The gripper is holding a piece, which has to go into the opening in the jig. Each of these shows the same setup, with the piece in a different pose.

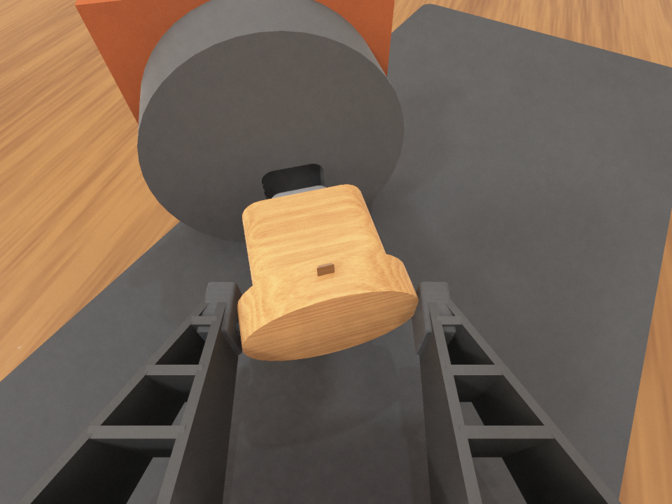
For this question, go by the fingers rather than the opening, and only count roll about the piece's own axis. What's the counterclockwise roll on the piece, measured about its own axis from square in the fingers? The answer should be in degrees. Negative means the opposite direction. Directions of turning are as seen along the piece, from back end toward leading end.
0

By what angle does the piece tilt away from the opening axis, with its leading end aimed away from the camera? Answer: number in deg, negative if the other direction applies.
0
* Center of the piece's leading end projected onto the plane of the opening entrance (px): [296, 189]
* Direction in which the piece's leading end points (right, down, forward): [-0.26, -0.79, 0.55]

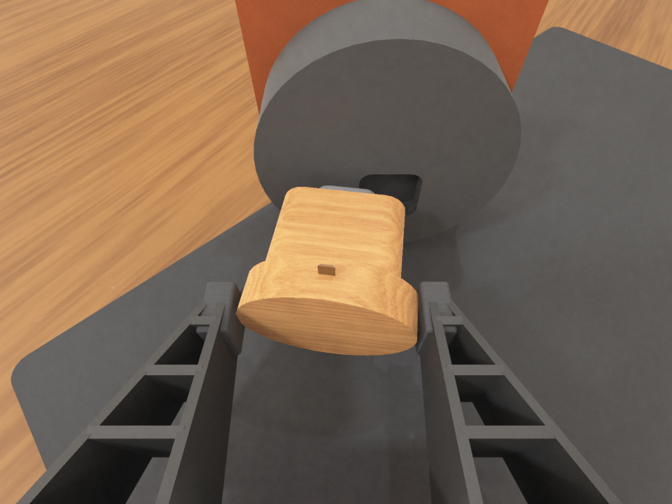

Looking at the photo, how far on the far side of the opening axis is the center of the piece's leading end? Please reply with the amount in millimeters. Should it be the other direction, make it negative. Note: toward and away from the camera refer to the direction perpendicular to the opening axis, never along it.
-2

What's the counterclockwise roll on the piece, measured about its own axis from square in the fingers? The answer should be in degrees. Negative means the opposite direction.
0
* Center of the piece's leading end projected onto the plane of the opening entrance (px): [347, 195]
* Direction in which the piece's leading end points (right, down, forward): [0.14, -0.82, 0.56]

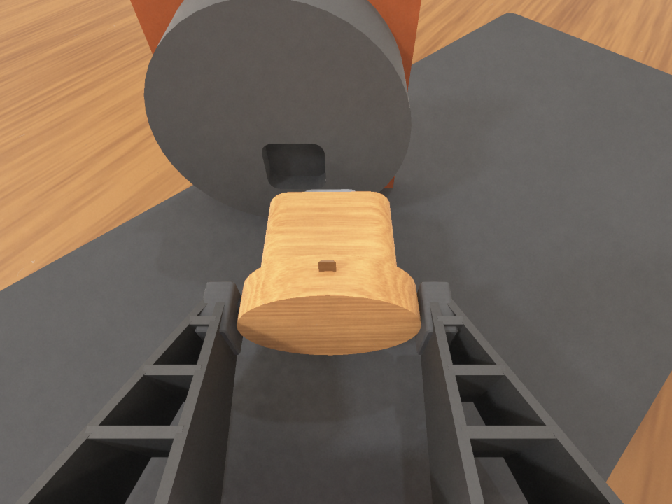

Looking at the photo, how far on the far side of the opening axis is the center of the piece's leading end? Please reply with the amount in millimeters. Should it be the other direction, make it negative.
6

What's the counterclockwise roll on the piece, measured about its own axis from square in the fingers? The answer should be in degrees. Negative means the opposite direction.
0

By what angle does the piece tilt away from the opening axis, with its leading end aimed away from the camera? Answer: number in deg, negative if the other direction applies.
3
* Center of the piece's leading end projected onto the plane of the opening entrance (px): [331, 180]
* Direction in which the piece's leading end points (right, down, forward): [-0.01, -0.79, 0.61]

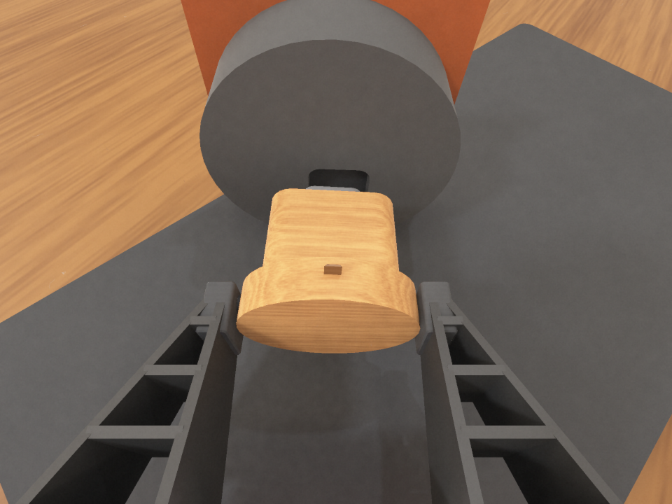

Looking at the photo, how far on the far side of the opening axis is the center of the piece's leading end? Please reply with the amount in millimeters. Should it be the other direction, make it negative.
-2

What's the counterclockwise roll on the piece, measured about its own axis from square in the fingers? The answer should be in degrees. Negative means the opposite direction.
-4

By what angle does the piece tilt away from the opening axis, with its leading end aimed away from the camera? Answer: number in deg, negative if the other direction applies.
2
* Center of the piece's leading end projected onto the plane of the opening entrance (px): [332, 187]
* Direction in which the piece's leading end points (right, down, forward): [0.00, -0.82, 0.57]

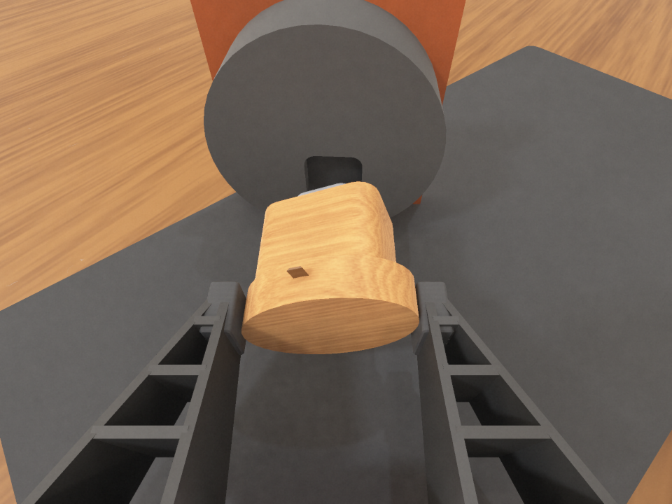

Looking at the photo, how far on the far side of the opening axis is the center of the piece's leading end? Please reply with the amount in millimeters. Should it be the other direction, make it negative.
-4

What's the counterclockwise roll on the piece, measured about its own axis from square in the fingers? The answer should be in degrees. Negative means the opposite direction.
20

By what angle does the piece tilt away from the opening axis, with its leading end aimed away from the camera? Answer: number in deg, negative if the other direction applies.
-3
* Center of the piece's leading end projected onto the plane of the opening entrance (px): [334, 172]
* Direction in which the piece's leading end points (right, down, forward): [0.00, -0.82, 0.57]

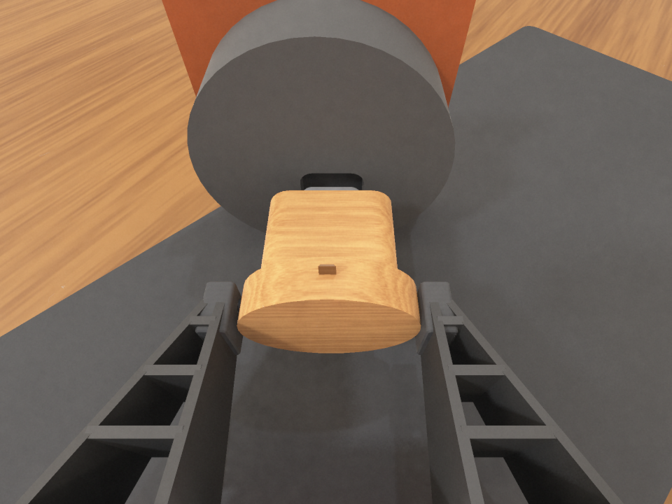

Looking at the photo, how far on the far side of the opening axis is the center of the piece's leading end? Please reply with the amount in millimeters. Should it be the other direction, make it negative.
0

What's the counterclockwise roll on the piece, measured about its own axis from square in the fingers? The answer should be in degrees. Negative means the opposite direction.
0

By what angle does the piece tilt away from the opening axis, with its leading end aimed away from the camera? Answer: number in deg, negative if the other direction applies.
0
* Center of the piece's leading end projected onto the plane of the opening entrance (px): [332, 195]
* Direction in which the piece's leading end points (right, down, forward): [0.00, -0.82, 0.57]

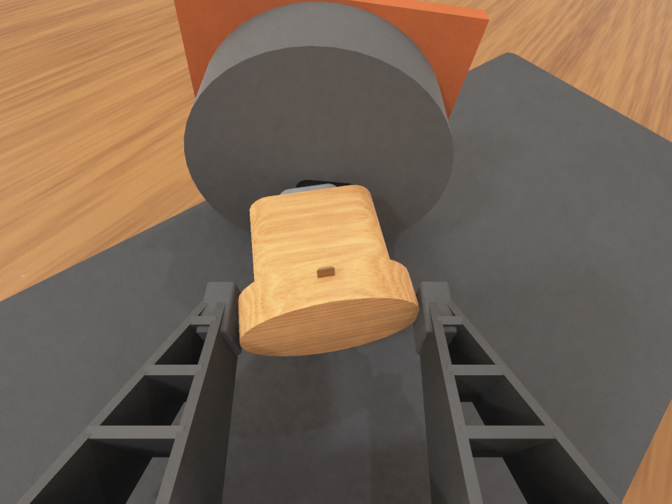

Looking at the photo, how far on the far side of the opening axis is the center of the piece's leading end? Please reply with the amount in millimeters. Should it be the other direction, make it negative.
-2

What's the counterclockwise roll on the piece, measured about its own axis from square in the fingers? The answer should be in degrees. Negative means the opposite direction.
0

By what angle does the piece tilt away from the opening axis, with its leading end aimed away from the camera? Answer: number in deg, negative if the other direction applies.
-1
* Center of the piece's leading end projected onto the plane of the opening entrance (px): [310, 198]
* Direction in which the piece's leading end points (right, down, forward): [-0.18, -0.83, 0.53]

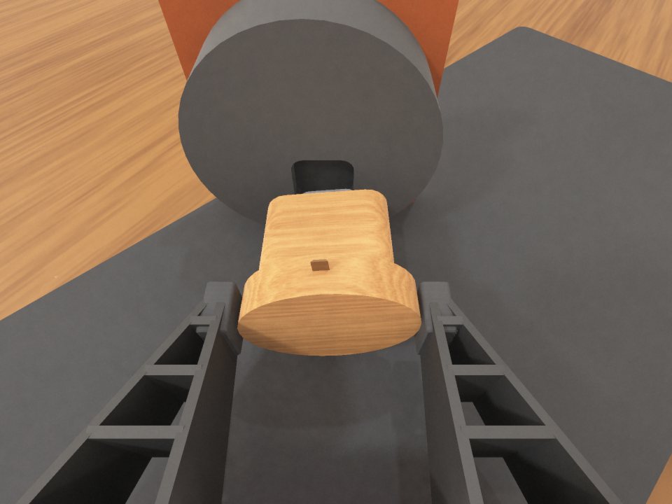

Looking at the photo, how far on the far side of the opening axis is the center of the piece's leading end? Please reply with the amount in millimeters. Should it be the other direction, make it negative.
4

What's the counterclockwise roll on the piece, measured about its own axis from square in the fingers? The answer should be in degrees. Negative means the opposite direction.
5

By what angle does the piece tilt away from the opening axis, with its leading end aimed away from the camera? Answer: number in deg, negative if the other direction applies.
2
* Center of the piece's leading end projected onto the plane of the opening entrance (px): [330, 191]
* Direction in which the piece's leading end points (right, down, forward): [-0.01, -0.79, 0.62]
